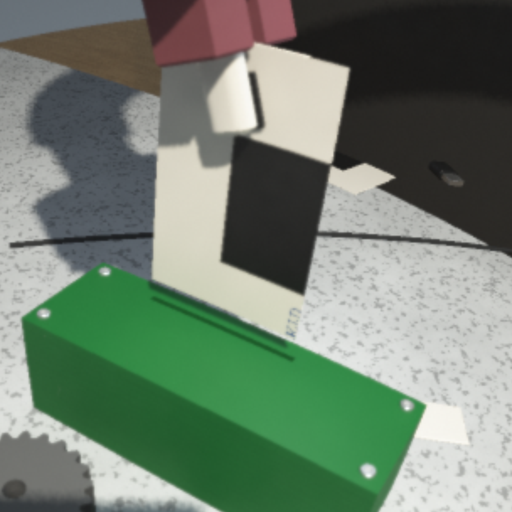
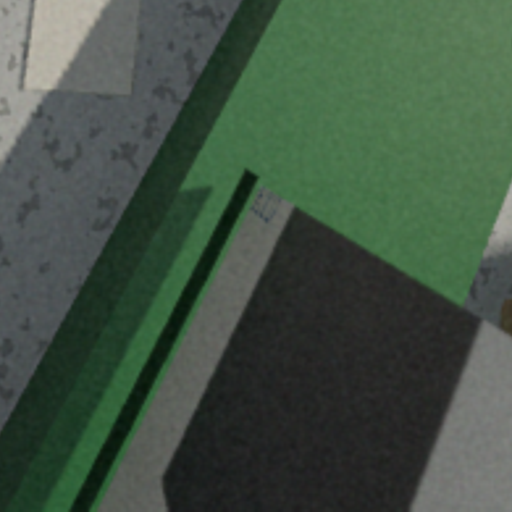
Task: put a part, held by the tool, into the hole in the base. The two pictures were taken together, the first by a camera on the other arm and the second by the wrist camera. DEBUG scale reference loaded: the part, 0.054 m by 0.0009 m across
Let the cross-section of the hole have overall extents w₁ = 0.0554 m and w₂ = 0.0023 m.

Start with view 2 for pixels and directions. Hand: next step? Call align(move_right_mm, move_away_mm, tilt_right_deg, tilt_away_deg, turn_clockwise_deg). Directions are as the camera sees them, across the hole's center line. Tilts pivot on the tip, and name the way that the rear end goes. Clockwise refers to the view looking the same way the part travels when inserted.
align(-0.1, -0.3, 0, 0, 0)
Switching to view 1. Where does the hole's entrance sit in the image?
(219,326)
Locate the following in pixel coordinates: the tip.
(220,307)
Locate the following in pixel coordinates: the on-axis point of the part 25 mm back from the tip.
(228,240)
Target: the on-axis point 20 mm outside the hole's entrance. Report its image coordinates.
(225,276)
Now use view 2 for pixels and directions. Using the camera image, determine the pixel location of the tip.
(158,396)
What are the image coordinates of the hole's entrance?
(151,369)
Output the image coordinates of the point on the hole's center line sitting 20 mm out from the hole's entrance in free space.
(167,439)
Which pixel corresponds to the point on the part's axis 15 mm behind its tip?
(172,454)
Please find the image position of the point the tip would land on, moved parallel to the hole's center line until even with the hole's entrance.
(152,372)
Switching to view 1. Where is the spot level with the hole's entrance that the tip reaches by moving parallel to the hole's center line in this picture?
(218,327)
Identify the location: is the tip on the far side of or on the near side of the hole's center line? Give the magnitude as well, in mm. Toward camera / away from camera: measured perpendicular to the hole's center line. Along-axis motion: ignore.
0.2 mm to the near side
